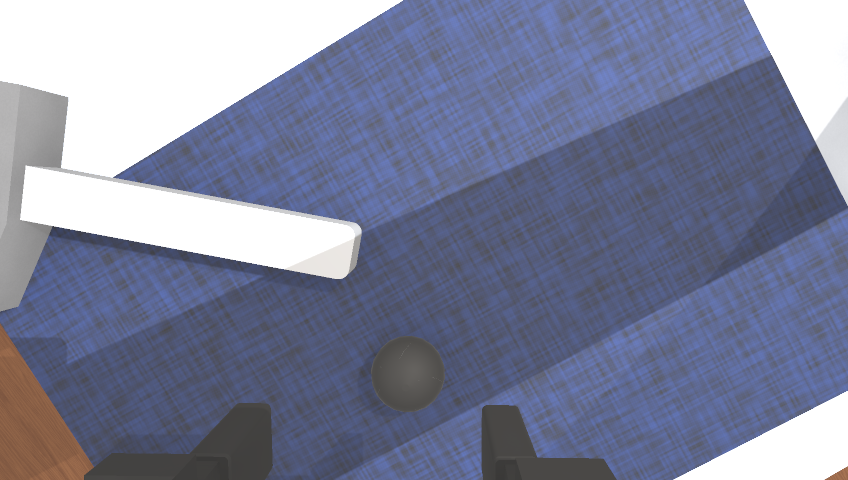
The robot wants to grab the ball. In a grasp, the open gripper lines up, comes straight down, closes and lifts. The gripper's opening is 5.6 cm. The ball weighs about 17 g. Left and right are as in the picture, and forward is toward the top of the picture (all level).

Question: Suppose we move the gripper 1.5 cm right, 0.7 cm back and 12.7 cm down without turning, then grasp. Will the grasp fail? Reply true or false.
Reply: true

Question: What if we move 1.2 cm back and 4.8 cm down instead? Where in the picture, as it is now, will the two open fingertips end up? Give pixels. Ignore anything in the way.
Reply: [317, 403] and [468, 404]

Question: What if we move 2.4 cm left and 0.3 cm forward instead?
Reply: [184, 425] and [392, 427]

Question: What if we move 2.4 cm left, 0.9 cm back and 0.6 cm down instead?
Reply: [195, 456] and [392, 458]

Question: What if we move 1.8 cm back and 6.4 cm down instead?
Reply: [327, 401] and [466, 402]
